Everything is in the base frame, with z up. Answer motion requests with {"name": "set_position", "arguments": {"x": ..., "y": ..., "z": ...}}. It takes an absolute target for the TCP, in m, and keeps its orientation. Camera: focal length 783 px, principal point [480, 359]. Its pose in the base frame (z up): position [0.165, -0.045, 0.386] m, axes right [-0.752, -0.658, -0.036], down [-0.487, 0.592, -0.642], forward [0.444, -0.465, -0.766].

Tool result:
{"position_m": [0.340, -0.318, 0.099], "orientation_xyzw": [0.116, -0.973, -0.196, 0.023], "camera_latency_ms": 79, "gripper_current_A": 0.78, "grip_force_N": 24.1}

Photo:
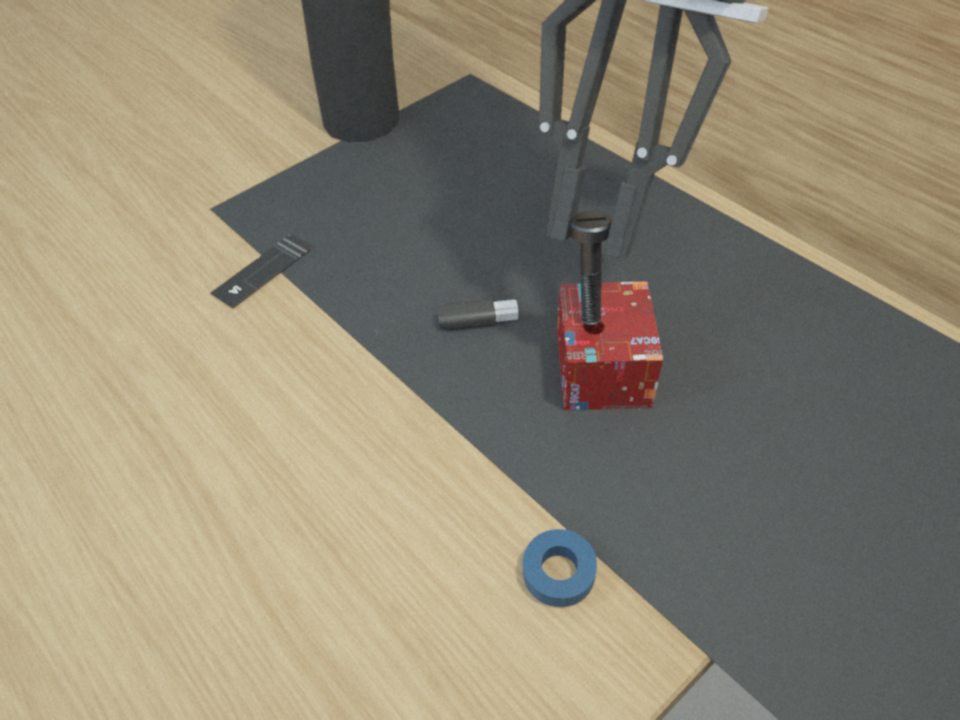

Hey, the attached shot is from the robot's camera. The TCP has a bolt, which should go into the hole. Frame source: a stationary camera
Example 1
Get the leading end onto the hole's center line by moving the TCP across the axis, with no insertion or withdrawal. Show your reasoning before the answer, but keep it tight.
Now at [0.340, -0.318, 0.099]
Move by [-0.003, 0.001, 0.000]
x: 0.340 - 0.003 = 0.337
y: -0.318 + 0.001 = -0.317
z: 0.099 + 0.000 = 0.099
So: {"name": "set_position", "arguments": {"x": 0.337, "y": -0.317, "z": 0.099}}
